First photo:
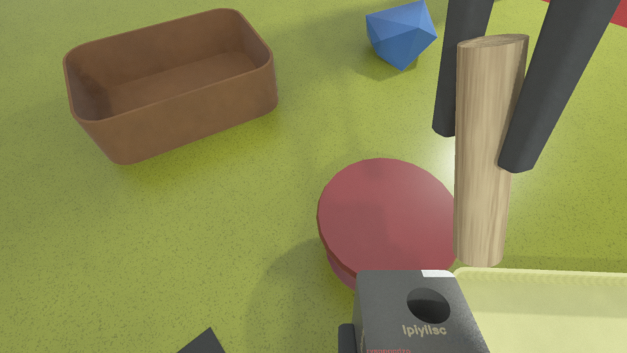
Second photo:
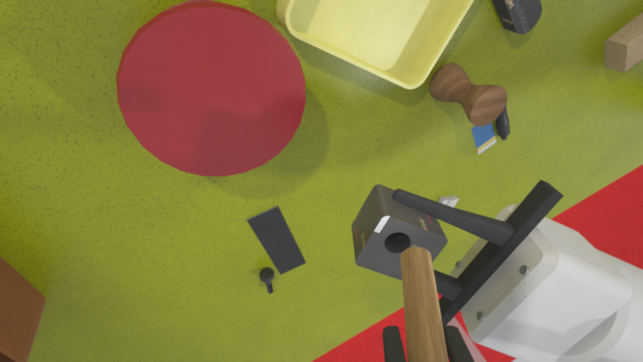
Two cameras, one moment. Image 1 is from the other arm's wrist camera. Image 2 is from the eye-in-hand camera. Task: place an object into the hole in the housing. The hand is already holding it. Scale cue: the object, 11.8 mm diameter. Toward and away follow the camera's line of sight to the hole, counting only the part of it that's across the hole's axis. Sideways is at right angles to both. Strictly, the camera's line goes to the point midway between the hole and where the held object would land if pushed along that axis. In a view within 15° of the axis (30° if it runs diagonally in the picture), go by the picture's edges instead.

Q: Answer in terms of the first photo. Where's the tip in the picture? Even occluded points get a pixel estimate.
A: (477, 251)
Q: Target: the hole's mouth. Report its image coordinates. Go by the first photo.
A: (428, 304)
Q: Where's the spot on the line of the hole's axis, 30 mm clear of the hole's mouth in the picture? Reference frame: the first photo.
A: (451, 225)
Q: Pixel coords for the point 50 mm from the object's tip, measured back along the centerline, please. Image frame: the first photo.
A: (491, 51)
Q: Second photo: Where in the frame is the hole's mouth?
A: (397, 243)
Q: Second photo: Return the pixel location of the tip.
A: (415, 257)
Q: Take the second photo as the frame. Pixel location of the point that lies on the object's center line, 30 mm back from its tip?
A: (424, 329)
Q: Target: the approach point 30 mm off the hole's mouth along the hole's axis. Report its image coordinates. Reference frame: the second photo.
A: (412, 292)
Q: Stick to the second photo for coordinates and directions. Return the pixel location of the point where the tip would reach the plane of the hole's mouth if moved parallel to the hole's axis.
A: (405, 226)
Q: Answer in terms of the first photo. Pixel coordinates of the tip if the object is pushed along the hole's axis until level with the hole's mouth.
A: (458, 301)
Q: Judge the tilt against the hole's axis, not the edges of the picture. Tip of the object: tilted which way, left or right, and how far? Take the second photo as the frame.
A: 9.6° to the right
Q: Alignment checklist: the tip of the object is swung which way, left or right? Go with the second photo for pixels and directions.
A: right
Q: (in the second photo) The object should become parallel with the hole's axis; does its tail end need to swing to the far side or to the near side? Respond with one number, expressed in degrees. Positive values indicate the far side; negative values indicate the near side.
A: -5.9
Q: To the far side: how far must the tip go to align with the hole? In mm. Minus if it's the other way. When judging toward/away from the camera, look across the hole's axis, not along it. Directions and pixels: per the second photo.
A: 8
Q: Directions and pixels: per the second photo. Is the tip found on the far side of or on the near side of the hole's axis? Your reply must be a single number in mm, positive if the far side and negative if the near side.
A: -8
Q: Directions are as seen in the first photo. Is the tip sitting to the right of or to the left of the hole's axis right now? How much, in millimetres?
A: right, 7 mm
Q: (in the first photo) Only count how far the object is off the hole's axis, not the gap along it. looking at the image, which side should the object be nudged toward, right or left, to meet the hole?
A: left
